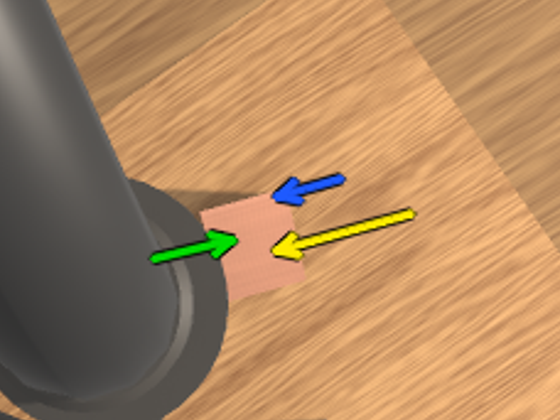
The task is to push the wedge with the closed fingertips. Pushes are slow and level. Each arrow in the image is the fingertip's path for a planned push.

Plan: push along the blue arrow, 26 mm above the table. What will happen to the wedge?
It slides, and turns counterclockwise by about 15° (seen from above).
